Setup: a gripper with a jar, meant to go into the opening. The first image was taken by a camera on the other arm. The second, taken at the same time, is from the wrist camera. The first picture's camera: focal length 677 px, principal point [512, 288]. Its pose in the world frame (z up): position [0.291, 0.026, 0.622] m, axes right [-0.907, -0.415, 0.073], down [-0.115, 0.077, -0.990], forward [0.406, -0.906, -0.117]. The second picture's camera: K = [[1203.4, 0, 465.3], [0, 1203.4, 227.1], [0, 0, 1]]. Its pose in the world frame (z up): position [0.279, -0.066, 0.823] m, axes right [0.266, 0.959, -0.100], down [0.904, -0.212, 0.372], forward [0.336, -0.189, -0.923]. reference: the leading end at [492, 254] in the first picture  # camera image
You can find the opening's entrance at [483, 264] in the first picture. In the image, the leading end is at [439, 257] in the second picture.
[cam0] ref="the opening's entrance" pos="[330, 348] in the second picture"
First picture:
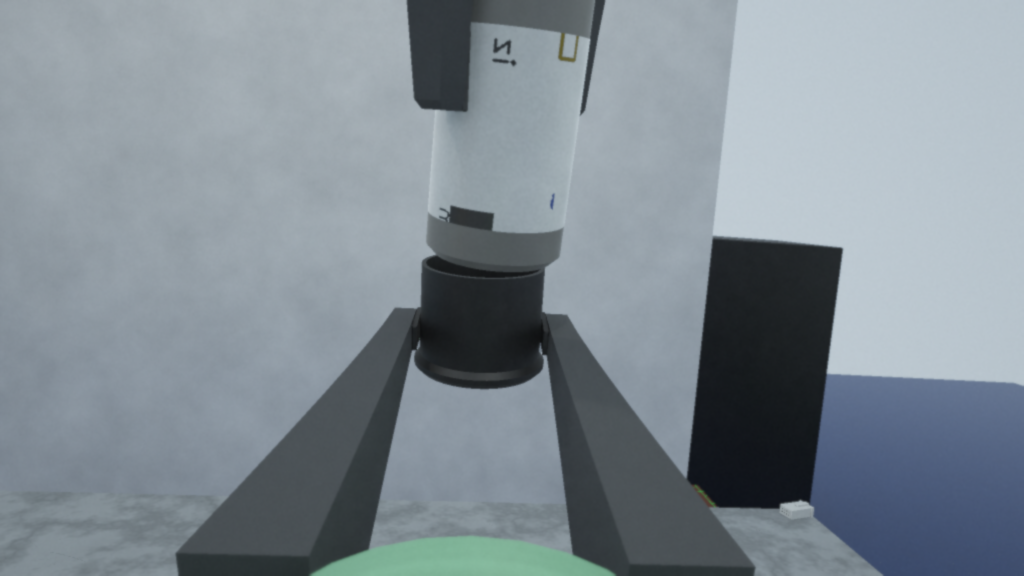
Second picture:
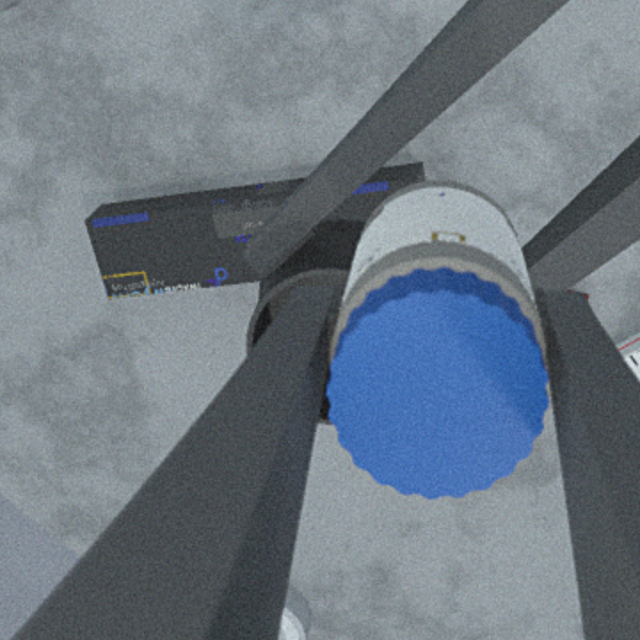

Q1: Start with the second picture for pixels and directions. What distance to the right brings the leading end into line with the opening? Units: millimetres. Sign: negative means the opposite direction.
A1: -18.9
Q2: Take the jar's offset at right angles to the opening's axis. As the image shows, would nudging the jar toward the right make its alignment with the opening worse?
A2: Yes
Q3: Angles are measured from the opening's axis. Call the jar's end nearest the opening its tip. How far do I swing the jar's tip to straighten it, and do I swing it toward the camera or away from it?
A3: 4°, toward the camera
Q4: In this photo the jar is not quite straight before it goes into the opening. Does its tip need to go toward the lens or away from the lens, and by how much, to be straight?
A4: Toward the lens, 4°
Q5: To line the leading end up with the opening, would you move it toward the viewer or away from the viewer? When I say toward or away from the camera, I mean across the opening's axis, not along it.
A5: Away
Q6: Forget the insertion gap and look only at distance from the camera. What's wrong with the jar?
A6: Too close to the camera.
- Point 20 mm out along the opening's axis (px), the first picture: [486, 193]
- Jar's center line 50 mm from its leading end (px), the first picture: [516, 28]
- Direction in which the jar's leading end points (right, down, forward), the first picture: [-0.11, 0.95, 0.30]
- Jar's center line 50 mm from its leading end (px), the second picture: [438, 340]
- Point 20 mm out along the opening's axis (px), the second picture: [321, 390]
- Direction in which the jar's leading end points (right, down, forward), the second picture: [-0.02, -0.23, 0.97]
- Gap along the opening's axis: 9.6 mm
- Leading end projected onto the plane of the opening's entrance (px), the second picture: [439, 241]
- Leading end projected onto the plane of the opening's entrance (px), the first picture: [490, 293]
